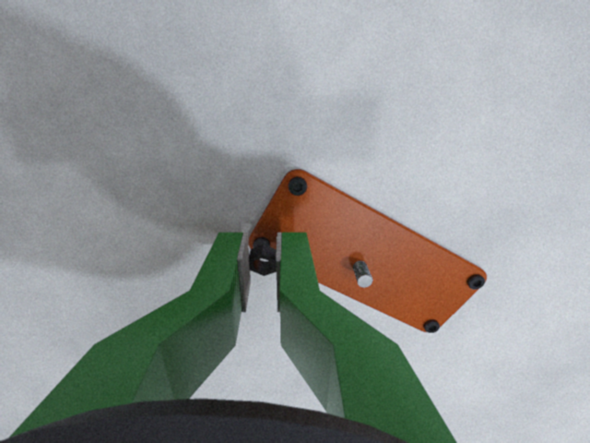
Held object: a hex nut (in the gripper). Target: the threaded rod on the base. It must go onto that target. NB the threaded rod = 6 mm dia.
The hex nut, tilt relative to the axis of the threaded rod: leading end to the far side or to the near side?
Near side
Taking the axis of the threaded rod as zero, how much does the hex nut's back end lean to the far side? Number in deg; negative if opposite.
13.8
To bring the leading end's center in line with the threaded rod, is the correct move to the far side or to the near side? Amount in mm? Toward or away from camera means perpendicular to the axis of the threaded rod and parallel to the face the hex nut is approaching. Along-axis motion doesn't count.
Far side, 20 mm
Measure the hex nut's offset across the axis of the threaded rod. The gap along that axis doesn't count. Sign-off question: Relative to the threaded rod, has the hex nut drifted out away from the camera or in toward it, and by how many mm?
In toward the camera, 20 mm
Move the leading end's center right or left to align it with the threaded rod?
Right
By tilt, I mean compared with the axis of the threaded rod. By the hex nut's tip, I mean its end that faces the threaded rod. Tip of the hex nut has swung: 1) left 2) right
2
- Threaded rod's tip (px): [365, 281]
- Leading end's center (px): [264, 254]
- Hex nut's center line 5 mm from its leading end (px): [262, 265]
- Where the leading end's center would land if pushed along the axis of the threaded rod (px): [265, 248]
